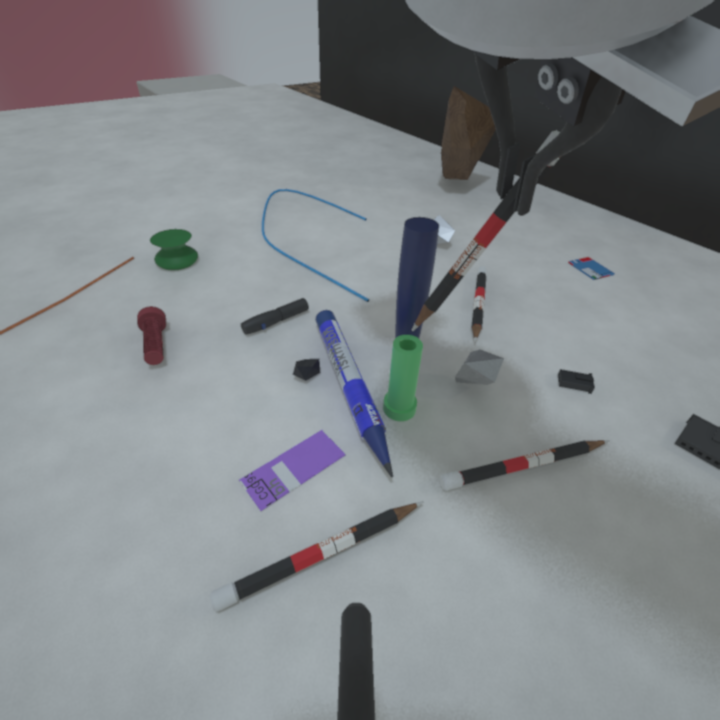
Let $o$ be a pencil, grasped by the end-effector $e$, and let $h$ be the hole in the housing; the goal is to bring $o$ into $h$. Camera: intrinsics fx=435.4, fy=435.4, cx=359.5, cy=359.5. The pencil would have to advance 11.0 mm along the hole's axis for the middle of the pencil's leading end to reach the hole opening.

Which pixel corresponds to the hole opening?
[407, 344]

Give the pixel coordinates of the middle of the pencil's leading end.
[412, 330]

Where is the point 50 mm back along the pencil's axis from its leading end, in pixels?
[473, 250]

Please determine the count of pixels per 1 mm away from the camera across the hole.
1.2

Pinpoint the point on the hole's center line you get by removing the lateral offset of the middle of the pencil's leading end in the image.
[410, 327]

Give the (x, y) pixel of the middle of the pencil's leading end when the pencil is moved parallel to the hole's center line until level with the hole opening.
[410, 346]

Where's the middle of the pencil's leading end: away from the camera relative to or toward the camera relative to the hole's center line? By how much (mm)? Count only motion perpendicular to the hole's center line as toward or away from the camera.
Toward, 1.6 mm

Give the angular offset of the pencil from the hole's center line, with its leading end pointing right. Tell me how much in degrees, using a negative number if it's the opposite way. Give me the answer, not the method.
-26

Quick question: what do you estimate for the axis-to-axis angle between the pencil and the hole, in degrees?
26°
